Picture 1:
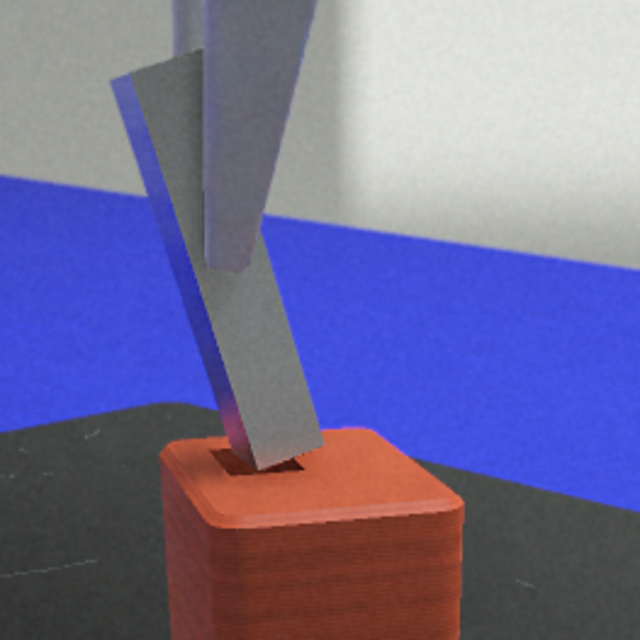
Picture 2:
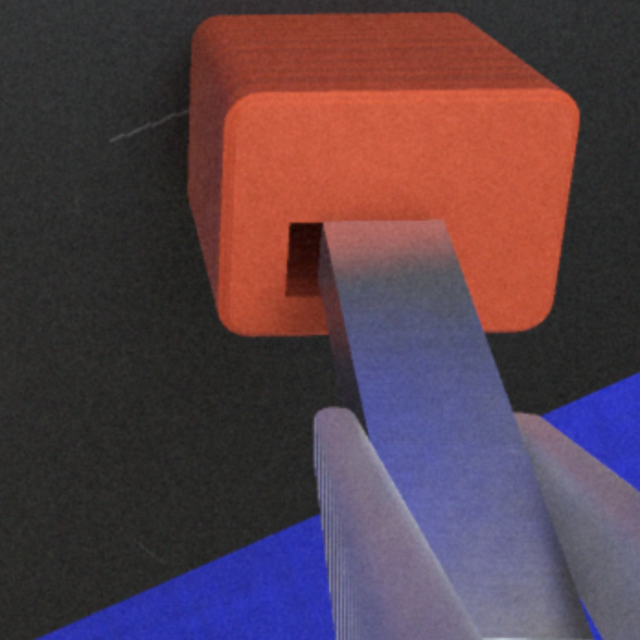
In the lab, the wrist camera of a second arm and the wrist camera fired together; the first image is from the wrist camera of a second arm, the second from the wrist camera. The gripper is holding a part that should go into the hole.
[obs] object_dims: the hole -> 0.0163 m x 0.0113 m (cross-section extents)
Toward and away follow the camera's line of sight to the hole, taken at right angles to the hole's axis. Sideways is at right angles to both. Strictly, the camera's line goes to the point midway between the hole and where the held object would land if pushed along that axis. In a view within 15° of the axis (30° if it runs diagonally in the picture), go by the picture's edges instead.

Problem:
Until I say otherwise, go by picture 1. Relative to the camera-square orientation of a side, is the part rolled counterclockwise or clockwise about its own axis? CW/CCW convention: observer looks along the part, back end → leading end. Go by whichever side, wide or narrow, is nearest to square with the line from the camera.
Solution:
counterclockwise

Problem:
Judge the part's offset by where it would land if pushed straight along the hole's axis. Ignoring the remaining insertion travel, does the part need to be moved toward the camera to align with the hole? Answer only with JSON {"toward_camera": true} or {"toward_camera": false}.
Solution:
{"toward_camera": false}

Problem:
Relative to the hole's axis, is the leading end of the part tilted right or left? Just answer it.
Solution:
right

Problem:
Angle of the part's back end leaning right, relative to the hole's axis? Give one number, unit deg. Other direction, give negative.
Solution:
-16

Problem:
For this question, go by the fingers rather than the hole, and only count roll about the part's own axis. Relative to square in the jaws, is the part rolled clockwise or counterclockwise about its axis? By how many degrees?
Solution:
counterclockwise, 2°

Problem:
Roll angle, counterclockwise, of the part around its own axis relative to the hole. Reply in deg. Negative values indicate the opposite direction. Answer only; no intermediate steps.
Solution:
3

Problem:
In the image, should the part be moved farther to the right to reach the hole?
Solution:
No
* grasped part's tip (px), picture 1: [277, 450]
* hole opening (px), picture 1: [255, 459]
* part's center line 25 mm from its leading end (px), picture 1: [224, 280]
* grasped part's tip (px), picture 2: [378, 249]
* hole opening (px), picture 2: [347, 259]
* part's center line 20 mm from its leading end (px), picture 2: [412, 370]
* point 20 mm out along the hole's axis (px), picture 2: [391, 344]
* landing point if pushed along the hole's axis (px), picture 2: [374, 241]
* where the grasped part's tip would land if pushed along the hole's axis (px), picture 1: [278, 464]
